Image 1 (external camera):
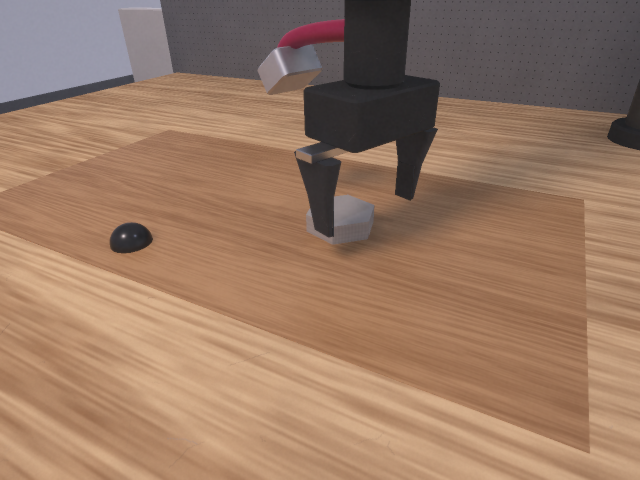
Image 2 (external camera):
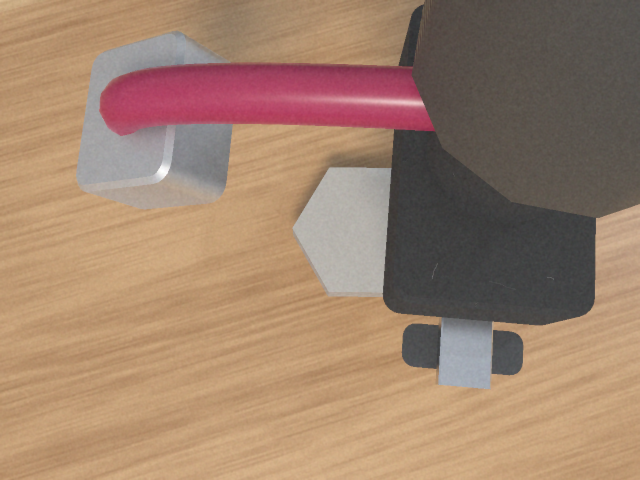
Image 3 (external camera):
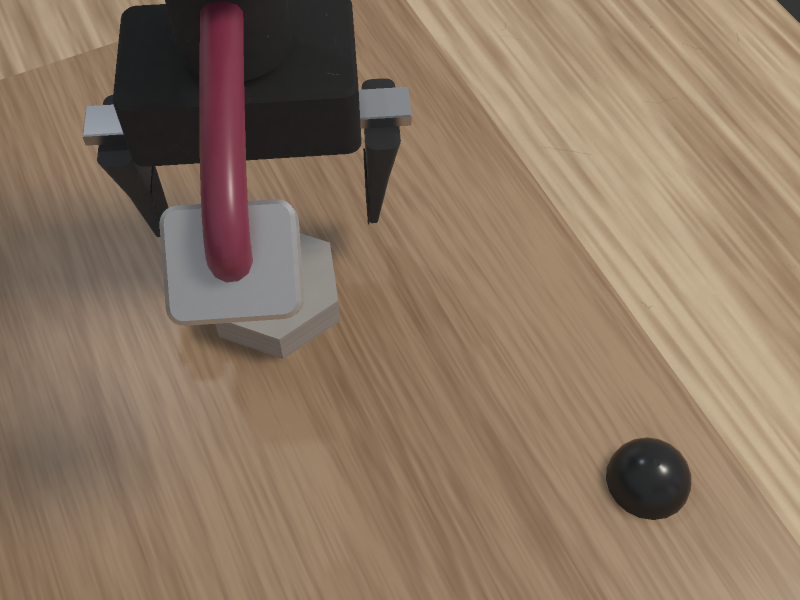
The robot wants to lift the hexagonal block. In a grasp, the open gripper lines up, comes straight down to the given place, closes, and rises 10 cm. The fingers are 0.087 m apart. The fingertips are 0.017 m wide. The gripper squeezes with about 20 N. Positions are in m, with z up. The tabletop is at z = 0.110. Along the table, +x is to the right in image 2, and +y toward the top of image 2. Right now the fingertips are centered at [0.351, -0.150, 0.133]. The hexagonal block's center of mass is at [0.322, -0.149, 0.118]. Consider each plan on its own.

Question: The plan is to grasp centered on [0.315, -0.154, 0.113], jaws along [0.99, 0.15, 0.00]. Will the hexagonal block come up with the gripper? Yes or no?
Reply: Yes

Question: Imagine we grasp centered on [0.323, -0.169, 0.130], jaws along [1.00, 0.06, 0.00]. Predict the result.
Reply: The fingers miss it, and close on air.

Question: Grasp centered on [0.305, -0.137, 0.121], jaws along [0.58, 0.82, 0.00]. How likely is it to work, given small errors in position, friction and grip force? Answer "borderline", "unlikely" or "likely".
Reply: borderline

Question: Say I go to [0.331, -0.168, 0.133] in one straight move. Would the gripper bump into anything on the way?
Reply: No.

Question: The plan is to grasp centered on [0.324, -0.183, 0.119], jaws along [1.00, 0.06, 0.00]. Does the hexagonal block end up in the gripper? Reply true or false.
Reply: false

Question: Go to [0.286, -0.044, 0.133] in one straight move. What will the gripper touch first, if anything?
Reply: Nothing
